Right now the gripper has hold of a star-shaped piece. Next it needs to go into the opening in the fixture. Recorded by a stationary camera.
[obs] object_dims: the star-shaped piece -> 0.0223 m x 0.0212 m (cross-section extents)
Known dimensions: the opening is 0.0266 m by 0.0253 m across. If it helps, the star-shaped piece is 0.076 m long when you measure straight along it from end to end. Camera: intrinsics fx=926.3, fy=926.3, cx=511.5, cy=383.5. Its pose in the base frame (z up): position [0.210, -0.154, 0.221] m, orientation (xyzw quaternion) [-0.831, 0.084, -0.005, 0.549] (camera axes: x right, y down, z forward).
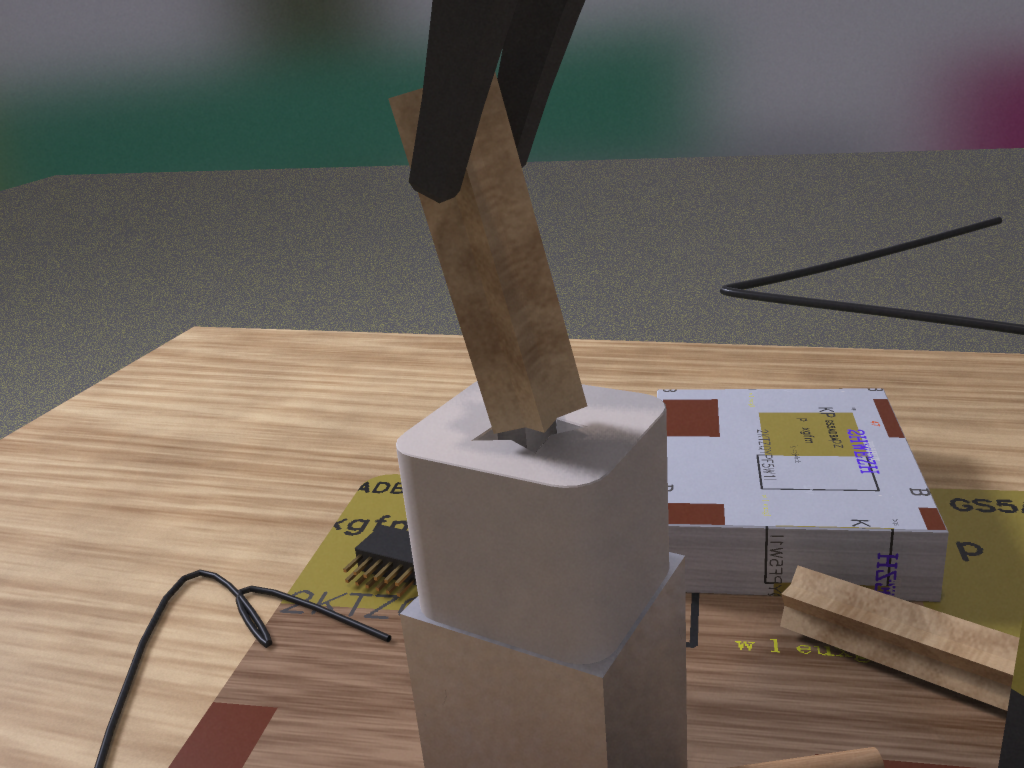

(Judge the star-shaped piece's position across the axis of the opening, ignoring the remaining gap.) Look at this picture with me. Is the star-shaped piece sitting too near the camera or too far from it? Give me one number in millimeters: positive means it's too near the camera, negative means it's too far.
+6 mm
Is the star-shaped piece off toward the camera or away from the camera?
toward the camera
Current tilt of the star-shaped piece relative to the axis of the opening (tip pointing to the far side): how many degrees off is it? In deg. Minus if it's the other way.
-4
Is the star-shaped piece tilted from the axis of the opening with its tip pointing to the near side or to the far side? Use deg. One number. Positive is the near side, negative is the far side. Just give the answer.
+4
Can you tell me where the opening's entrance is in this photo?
x=527, y=425
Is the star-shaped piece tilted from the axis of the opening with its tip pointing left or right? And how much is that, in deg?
right, 11 deg
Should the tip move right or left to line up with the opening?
left
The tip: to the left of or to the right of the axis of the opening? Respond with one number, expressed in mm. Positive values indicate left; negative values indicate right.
-3
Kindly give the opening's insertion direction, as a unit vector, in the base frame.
[0.00, 0.00, -1.00]
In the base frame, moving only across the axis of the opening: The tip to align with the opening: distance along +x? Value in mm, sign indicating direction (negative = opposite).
-2
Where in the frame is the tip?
x=539, y=414
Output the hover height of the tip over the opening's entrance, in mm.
6 mm
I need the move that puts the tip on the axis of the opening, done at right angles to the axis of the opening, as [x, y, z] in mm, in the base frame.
[-2.1, 6.6, 0.0]
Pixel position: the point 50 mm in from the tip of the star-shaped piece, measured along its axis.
x=477, y=205
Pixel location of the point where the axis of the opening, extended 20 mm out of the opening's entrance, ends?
x=520, y=348
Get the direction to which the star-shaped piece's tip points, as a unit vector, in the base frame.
[0.18, -0.10, -0.98]
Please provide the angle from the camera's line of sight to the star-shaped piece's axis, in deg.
69 deg
